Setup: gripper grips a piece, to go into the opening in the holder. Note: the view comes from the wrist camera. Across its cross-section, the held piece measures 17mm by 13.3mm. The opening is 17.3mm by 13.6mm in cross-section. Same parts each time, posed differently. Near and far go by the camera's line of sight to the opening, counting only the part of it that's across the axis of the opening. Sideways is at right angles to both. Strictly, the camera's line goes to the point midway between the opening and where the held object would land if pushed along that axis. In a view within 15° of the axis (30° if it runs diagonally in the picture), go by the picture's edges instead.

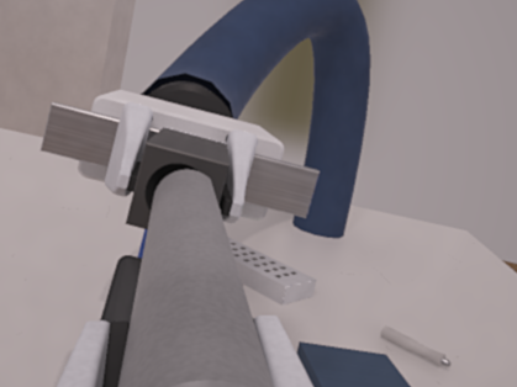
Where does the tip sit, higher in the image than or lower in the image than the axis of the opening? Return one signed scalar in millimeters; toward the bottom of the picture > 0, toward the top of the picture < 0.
0
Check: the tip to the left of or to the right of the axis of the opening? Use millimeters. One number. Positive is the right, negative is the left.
3
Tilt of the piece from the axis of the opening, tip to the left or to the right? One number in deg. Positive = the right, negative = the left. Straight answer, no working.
-4
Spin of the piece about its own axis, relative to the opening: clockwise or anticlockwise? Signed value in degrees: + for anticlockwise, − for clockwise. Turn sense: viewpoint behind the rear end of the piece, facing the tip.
4
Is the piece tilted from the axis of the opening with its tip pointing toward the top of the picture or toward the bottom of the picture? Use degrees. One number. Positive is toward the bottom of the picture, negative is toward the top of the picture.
-1
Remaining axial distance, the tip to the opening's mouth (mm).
Can't tell exactly when looking along the axis: roughly 0 to 14 mm. A look from the side would settle it.

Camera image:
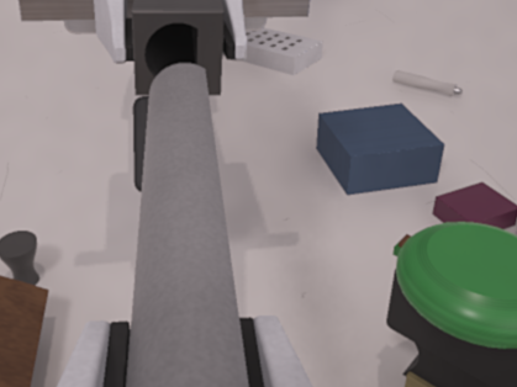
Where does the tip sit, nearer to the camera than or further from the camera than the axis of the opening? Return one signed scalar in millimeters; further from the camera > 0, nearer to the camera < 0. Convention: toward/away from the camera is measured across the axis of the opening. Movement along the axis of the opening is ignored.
5
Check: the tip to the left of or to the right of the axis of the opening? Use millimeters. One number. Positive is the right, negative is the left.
1
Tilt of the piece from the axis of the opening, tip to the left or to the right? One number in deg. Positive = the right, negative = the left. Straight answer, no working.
0
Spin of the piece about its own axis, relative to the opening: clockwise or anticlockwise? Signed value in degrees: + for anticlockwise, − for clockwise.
1
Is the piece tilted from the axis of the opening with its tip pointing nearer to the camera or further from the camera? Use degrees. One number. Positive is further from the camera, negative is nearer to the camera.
0
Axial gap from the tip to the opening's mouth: 15 mm

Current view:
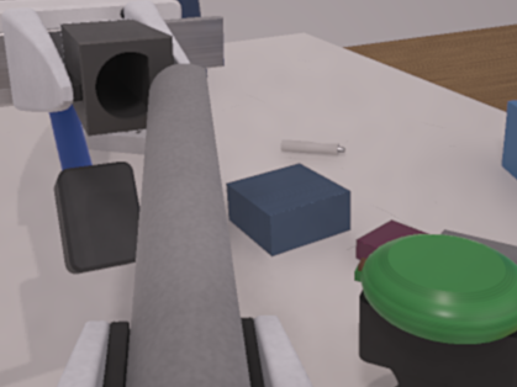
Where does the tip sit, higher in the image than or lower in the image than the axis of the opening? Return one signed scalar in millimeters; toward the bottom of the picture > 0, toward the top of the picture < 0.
1
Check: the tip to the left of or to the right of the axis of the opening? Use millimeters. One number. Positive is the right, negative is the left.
11
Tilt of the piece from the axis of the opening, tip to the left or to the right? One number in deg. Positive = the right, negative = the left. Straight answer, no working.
15
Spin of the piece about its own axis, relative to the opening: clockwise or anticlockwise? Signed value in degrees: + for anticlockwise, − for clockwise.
-2
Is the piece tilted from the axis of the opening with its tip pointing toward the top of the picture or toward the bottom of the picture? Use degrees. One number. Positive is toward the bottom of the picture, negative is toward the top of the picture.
-12
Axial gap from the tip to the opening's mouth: 8 mm

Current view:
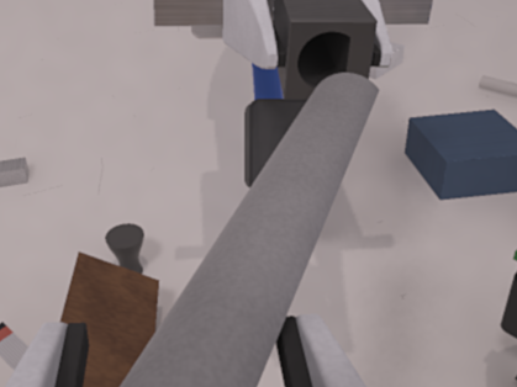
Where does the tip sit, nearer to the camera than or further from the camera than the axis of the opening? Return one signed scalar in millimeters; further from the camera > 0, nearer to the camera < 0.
0
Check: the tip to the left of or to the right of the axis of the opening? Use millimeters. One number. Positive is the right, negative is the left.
0
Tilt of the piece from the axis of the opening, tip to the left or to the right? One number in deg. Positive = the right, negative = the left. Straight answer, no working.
19
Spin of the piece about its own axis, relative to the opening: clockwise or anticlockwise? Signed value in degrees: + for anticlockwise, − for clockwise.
-15
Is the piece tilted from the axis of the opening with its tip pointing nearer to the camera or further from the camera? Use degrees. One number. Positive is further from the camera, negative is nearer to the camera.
10
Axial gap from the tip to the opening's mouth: 28 mm

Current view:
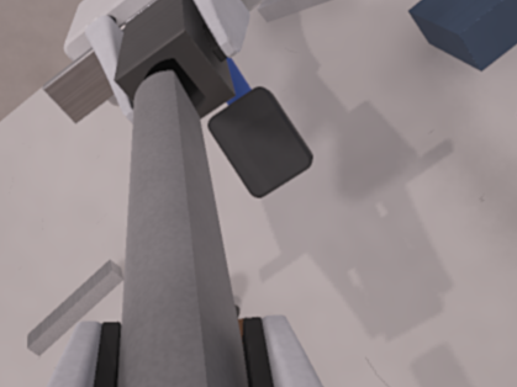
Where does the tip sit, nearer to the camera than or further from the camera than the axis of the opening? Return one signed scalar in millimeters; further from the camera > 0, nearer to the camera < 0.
-2
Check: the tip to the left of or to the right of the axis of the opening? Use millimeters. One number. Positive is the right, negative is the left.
-2
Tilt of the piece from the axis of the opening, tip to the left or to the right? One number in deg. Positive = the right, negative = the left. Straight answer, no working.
-2
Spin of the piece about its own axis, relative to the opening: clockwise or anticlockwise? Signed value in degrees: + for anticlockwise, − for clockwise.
-9
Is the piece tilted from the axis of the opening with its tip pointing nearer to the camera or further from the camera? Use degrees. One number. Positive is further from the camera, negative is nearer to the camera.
1
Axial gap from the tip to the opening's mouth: 14 mm

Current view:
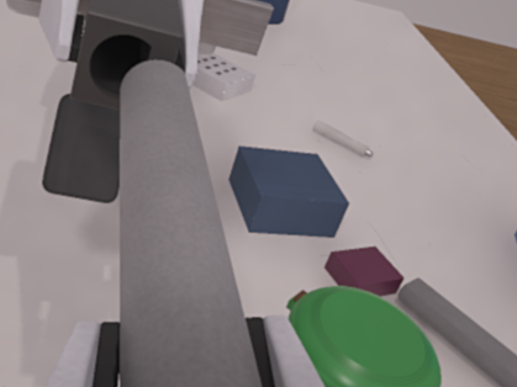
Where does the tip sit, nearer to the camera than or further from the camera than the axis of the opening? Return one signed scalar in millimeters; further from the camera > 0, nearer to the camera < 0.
3
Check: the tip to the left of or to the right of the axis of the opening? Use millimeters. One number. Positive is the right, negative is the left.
8
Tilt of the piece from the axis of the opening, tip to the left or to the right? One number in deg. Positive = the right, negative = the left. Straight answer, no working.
-3
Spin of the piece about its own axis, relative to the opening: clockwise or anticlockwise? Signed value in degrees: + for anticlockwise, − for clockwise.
-4
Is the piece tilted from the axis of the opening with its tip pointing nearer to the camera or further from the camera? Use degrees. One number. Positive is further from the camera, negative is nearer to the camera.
0
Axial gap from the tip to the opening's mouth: 7 mm

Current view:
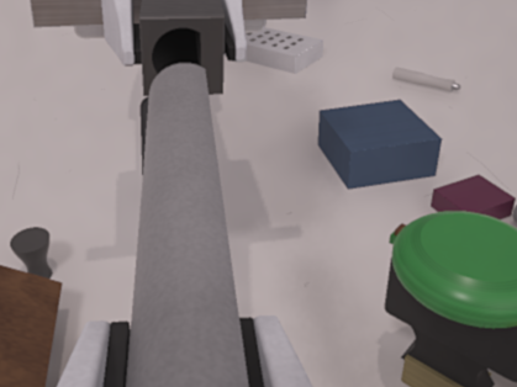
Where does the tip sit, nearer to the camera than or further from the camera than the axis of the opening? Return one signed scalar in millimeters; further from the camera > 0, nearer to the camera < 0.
0
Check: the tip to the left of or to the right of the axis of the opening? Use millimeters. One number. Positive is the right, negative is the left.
0
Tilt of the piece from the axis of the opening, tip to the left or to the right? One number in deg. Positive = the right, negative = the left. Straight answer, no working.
0
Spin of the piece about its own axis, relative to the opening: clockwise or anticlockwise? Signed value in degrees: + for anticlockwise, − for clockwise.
0
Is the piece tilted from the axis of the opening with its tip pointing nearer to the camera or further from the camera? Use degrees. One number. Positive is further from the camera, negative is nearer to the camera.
0
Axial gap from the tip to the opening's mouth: 25 mm

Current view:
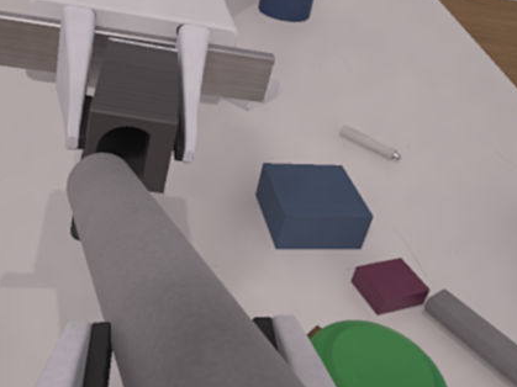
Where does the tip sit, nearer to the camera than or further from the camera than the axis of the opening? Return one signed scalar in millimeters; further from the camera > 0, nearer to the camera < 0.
2
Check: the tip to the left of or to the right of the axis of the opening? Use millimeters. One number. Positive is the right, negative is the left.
-6
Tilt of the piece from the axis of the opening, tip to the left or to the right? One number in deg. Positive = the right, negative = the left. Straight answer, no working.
-11
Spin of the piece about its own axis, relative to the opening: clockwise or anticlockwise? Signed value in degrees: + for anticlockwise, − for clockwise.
-1
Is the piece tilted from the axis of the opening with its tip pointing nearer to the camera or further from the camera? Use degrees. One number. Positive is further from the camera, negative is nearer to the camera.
22
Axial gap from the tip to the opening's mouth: 14 mm
